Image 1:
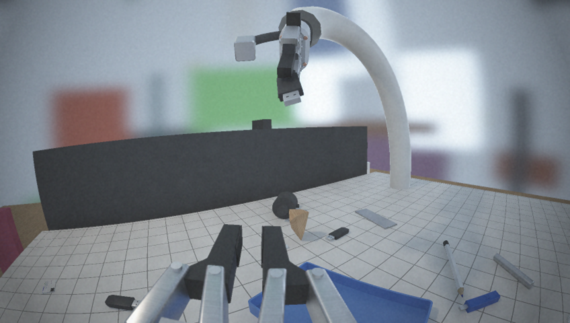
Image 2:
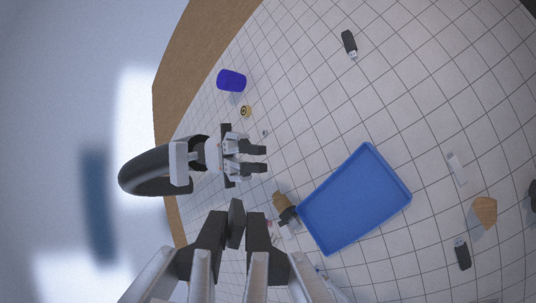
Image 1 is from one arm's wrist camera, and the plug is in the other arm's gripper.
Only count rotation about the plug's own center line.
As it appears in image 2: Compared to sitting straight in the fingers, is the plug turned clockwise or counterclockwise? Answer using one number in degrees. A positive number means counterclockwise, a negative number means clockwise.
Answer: -15.3

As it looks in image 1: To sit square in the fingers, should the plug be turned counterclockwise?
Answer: No
